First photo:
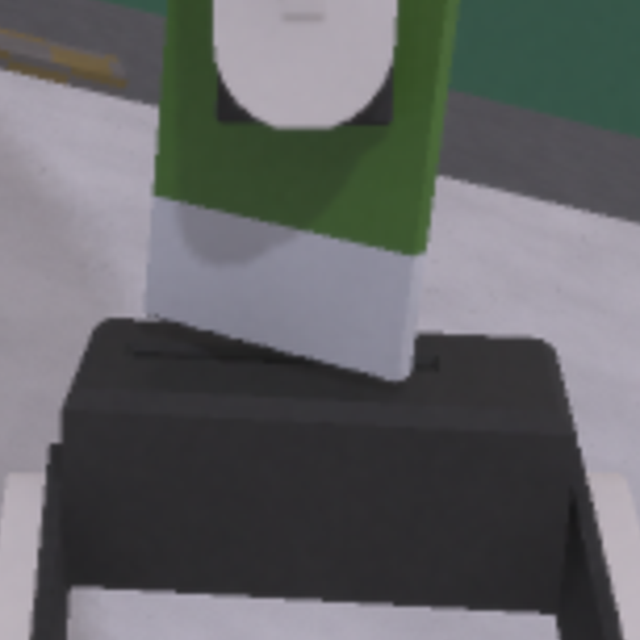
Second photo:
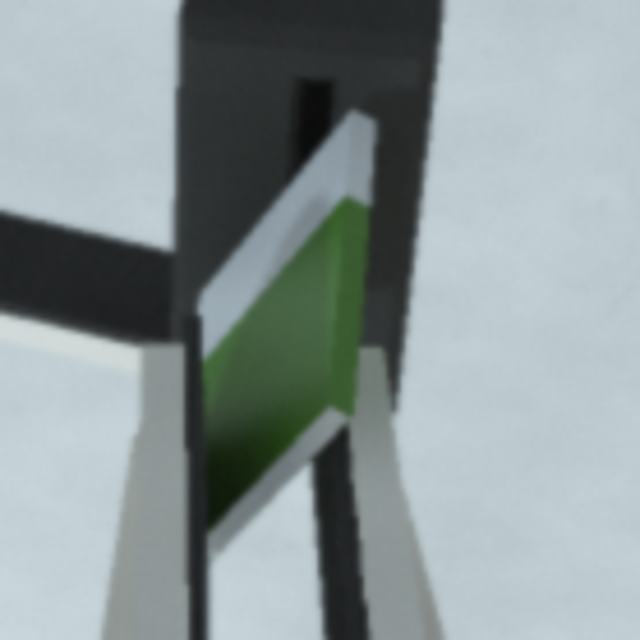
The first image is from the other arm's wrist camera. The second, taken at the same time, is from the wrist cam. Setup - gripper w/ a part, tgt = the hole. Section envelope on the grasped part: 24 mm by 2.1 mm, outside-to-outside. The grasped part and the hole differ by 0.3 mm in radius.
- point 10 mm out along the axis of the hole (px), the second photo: (296, 285)
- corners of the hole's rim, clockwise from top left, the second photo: (300, 83), (334, 86), (315, 321), (284, 318)
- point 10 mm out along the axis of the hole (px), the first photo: (286, 237)
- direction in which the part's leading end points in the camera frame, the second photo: [0.14, -0.73, 0.67]
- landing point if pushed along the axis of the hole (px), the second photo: (286, 199)
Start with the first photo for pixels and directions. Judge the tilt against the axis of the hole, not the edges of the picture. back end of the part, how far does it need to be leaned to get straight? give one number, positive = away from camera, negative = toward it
-2°
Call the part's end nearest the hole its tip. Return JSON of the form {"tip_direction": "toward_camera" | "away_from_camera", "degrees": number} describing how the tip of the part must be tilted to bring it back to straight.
{"tip_direction": "away_from_camera", "degrees": 2}
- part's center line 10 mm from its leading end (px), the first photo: (285, 225)
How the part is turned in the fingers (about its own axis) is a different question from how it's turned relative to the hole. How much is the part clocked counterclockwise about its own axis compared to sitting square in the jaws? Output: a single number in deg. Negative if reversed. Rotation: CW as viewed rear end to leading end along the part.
-28
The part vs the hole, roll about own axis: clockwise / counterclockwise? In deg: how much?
28° clockwise
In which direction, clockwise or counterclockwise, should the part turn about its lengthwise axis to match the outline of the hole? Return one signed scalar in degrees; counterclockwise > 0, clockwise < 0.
28
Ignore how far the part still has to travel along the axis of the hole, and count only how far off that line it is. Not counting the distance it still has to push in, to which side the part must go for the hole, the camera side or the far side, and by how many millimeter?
To the far side, 1.8 mm.
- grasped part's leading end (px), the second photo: (284, 210)
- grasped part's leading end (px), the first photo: (272, 345)
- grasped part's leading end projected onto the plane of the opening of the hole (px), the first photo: (272, 362)
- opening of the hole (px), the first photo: (280, 355)
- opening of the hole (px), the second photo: (308, 207)
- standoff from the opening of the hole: 1.5 mm
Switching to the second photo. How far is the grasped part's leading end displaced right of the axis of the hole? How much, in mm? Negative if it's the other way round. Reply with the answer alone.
-1.9
